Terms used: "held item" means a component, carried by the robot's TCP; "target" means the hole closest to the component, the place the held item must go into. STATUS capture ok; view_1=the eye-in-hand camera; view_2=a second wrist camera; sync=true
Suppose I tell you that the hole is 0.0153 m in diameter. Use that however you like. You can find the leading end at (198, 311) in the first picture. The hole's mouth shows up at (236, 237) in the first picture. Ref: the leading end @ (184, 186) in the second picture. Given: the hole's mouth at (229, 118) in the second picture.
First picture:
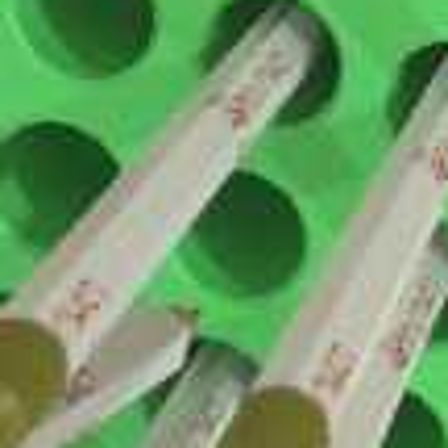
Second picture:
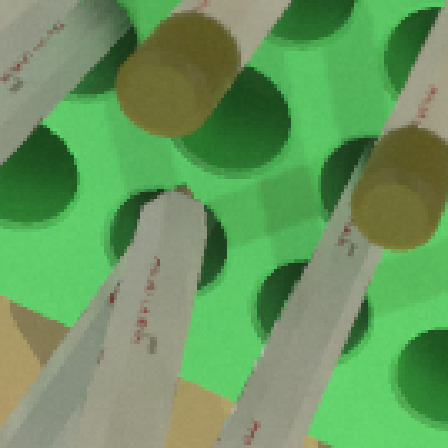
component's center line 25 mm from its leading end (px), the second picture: (166, 257)
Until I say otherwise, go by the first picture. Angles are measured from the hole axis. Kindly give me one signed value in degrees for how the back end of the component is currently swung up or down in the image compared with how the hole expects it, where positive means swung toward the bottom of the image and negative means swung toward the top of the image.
-9°
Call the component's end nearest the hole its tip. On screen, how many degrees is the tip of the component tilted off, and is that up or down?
9°, down
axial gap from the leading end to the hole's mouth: 21.9 mm
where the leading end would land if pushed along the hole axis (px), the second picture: (225, 126)
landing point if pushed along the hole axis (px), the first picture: (247, 240)
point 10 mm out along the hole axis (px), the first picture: (214, 268)
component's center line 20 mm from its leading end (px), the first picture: (127, 355)
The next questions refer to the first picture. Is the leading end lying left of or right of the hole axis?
right
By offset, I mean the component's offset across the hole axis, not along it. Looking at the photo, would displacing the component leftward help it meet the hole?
Yes
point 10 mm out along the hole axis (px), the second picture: (211, 144)
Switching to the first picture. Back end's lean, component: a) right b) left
b
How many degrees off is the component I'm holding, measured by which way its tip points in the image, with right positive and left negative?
5°
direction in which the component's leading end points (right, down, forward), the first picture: [0.14, -0.24, 0.96]
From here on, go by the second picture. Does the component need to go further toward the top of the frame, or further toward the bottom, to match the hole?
Further toward the top
